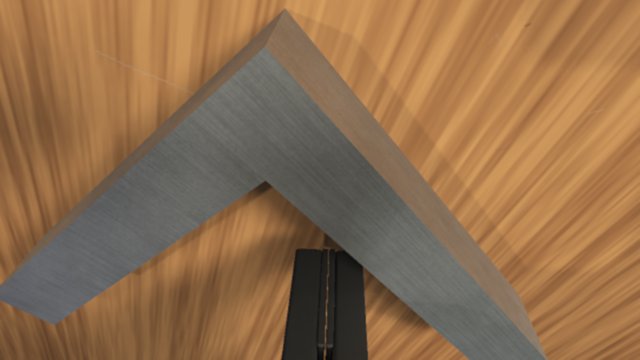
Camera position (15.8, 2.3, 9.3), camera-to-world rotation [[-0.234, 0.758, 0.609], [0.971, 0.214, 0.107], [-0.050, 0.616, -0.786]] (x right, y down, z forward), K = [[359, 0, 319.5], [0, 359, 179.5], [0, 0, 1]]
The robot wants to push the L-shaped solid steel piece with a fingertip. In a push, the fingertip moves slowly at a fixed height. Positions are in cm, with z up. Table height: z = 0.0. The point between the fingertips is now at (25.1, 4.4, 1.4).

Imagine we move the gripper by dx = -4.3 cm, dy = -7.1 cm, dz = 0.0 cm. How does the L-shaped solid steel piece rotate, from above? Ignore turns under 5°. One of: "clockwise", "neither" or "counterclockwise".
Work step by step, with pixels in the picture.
The push goes from (328, 259) to (89, 92).
In the picture, it goes mostly left.
The center of mass is at (289, 226).
The push's line passes through the center of mass.
Pushing left, through the center of mass, slides it with almost no turn.
Answer: neither
